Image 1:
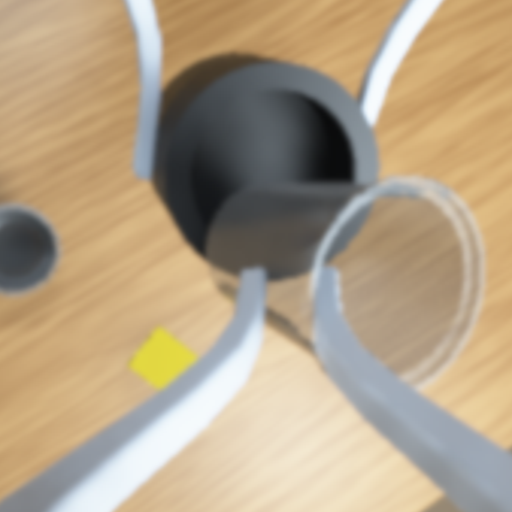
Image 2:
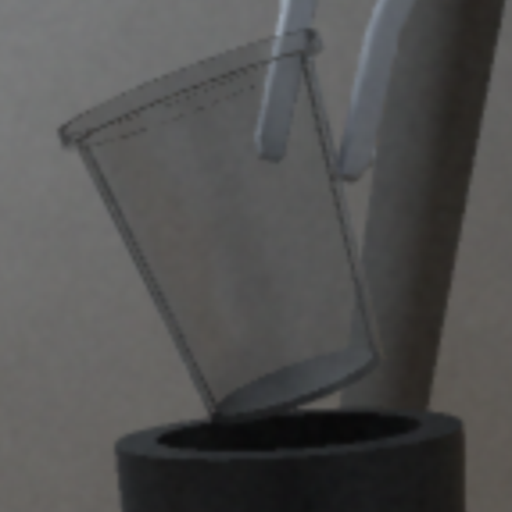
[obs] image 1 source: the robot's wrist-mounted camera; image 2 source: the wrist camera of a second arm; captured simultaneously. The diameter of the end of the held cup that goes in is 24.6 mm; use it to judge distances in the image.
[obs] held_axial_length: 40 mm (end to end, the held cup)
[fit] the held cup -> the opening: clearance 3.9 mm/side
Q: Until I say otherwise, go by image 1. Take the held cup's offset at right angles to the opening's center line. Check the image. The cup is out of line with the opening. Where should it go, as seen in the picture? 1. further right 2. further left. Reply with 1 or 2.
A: 1

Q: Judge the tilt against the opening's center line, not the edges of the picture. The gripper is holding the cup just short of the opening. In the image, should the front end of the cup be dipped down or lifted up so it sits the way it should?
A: up

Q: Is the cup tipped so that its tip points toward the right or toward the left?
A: Its tip points toward the left.

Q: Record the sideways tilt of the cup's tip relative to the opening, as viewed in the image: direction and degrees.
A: Left, 17.1°

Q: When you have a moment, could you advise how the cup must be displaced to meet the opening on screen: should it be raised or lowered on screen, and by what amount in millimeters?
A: Raised, 12.7 mm

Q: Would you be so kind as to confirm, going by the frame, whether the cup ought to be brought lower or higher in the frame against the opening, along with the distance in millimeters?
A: Higher, 12.7 mm
